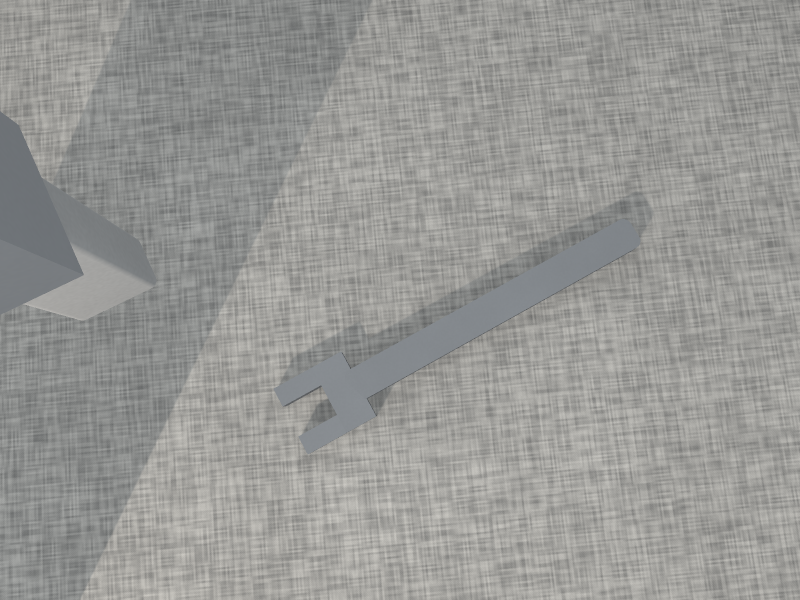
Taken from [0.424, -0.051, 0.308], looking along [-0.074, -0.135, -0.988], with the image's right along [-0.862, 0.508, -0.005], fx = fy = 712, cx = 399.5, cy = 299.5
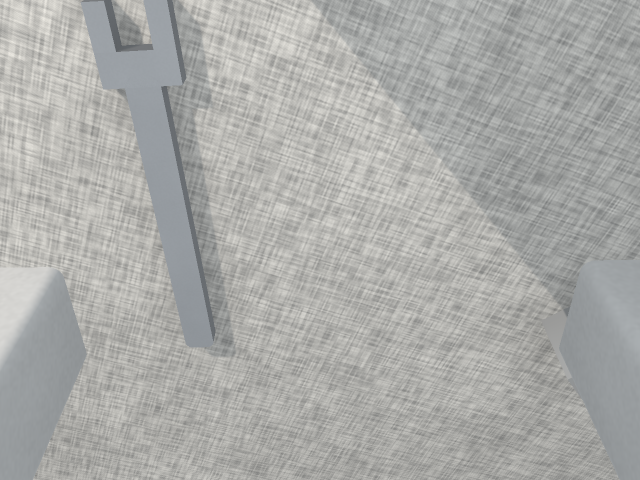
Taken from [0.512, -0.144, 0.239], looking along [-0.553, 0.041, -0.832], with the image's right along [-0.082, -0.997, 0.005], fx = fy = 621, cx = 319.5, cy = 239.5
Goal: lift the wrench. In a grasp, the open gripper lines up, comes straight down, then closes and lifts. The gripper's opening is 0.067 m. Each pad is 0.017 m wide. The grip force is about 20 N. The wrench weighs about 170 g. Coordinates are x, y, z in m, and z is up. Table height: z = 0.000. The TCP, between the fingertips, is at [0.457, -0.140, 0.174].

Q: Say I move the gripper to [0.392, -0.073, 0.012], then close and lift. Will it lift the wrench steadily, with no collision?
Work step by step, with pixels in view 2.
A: Open fingertips: [88, 188] and [250, 186]
Their height above the table: 0.012 m
Way in: clear.
Between the pads: nothing. They close 0.004 m short of it.
Answer: No
